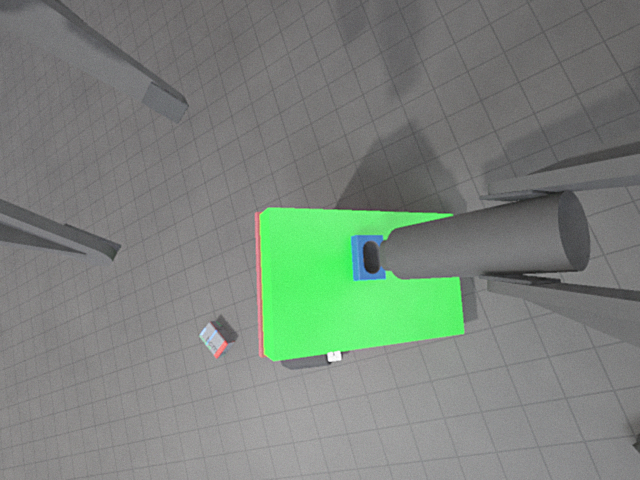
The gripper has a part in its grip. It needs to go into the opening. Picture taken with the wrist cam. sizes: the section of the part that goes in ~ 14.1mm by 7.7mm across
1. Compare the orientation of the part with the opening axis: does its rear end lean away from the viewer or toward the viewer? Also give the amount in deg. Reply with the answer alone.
10° away

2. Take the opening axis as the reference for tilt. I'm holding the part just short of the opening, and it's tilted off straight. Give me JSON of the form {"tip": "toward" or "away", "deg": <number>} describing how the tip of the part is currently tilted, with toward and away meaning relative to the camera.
{"tip": "toward", "deg": 10}

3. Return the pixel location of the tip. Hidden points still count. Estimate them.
[386, 255]

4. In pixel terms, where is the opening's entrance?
[371, 257]

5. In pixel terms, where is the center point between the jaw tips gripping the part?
[493, 237]

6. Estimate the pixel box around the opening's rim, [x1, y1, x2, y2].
[363, 241, 380, 273]

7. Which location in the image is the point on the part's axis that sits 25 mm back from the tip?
[432, 249]

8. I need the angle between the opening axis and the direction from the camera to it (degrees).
32

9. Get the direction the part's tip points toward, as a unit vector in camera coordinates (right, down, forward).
[-0.55, 0.13, 0.83]

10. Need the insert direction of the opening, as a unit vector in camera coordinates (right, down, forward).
[-0.39, 0.12, 0.91]

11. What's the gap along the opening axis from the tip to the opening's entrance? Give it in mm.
12.2 mm

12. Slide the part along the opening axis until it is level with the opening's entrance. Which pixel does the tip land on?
[371, 257]

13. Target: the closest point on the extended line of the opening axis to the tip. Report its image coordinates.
[386, 255]

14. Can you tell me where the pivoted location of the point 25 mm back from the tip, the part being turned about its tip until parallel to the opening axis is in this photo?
[423, 250]
